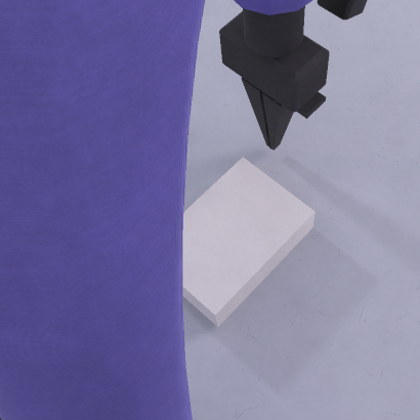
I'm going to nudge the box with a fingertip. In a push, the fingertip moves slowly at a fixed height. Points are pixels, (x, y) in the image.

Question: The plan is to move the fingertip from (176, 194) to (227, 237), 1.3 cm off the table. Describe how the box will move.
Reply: It slides along with almost no turn.
